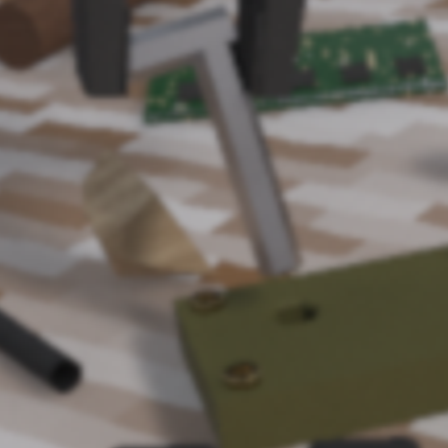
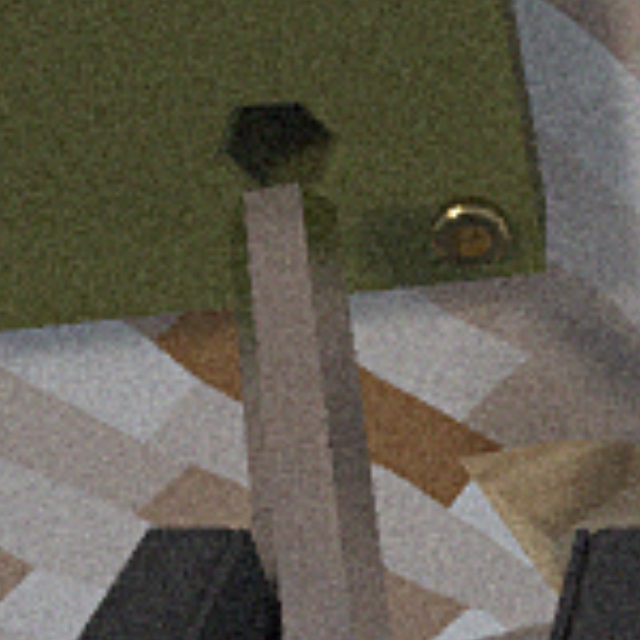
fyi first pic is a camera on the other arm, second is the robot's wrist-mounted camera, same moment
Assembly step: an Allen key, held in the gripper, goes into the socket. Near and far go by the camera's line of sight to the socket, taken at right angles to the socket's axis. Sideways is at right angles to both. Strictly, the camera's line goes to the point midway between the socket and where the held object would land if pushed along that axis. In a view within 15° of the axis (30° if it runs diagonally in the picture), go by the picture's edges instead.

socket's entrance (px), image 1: (293, 312)
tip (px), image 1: (283, 271)
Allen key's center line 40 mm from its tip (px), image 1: (212, 48)
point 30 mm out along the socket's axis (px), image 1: (274, 152)
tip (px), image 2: (281, 210)
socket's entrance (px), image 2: (281, 151)
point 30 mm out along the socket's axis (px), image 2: (224, 394)
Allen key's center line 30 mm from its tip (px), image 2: (319, 557)
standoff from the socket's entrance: 8 mm
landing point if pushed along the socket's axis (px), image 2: (294, 156)
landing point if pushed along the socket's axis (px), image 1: (288, 311)
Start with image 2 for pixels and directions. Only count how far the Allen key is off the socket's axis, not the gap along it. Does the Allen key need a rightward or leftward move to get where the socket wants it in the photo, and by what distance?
Leftward, 1 mm
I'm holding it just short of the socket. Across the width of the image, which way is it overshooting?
To the right.
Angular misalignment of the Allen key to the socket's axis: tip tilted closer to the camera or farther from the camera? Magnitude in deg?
closer, 14 degrees
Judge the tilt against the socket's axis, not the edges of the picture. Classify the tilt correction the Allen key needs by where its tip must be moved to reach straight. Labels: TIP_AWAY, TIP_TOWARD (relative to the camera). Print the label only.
TIP_AWAY
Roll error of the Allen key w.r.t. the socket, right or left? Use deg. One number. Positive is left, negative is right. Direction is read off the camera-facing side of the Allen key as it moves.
0
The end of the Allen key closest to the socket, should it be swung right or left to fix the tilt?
It should be swung right.
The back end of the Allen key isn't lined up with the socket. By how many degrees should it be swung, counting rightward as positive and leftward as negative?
-13°
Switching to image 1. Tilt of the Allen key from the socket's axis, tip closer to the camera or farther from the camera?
closer
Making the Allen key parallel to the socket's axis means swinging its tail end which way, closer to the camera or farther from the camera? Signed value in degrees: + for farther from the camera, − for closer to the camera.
-16
